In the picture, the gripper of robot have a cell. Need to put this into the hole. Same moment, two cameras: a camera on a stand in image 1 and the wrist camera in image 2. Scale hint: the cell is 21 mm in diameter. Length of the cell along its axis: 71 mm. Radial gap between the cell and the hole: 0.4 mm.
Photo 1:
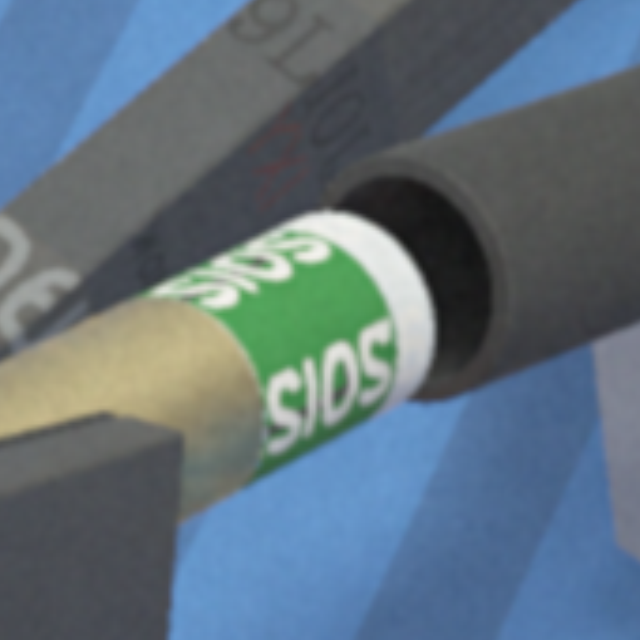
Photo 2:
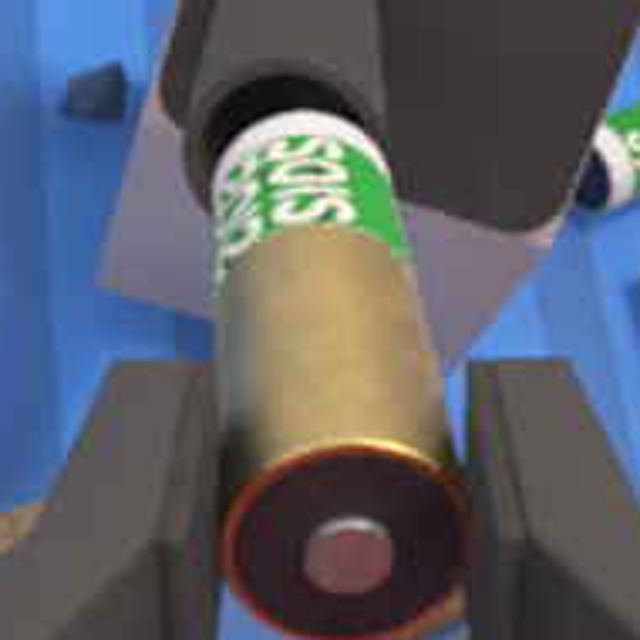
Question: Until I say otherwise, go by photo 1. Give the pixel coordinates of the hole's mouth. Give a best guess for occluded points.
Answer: [406, 279]
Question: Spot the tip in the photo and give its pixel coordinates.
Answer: [345, 314]
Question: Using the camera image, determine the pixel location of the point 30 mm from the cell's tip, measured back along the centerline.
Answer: [174, 401]
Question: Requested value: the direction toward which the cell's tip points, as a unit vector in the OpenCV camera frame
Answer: [0.53, -0.26, 0.81]
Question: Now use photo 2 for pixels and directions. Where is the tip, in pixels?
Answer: [301, 194]
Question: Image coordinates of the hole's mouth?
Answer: [284, 154]
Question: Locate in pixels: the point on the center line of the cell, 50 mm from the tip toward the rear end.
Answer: [331, 419]
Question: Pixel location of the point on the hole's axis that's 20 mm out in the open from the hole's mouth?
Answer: [279, 216]
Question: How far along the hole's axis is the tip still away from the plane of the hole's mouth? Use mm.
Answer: 13.5 mm
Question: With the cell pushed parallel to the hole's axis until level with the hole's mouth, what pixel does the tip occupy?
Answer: [303, 154]
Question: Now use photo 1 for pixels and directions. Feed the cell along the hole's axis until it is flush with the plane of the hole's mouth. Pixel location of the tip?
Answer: [425, 284]
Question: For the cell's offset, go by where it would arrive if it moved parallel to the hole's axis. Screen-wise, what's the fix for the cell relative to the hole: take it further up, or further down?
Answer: Take it further up on the screen.
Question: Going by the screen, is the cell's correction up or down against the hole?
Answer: The correction is up on the screen.
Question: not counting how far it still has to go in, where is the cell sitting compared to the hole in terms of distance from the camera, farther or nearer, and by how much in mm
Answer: nearer, 2.1 mm
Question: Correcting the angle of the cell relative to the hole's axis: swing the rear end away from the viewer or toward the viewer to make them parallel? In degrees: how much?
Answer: away, 2.6 degrees
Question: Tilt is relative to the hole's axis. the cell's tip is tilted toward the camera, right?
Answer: no
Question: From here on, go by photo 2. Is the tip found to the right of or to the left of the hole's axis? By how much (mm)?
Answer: right, 2.4 mm
